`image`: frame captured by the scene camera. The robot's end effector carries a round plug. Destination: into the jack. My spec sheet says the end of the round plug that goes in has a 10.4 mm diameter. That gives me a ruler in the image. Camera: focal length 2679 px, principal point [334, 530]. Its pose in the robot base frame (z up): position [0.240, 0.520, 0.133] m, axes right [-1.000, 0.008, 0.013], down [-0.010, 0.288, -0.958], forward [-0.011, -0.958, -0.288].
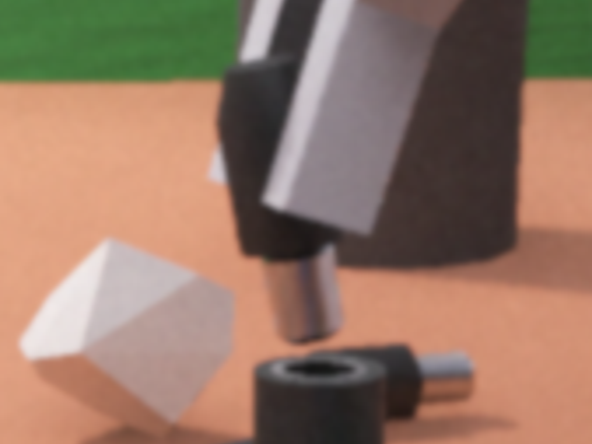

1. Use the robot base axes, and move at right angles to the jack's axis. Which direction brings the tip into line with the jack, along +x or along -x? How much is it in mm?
1.1 mm -x

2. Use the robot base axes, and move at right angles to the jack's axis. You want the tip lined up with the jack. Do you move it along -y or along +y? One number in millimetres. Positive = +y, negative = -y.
4.0

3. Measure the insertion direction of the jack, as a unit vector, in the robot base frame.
[0.00, 0.00, -1.00]

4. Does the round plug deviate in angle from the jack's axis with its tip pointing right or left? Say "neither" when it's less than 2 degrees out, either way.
right

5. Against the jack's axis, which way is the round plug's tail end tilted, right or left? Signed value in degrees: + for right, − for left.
-11

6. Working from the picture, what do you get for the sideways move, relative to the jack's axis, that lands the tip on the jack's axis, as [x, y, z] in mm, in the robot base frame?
[-1.1, 4.0, 0.0]

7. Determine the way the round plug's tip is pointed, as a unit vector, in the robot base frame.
[-0.19, -0.03, -0.98]

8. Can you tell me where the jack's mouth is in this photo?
[319, 369]

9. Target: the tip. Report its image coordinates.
[311, 338]

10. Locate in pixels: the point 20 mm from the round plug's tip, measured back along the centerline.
[286, 202]

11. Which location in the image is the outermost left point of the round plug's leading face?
[287, 342]

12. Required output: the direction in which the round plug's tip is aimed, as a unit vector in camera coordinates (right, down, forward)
[0.18, 0.93, 0.32]

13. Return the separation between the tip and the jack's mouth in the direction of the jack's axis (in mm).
3.6

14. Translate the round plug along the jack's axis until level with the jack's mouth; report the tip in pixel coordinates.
[311, 362]
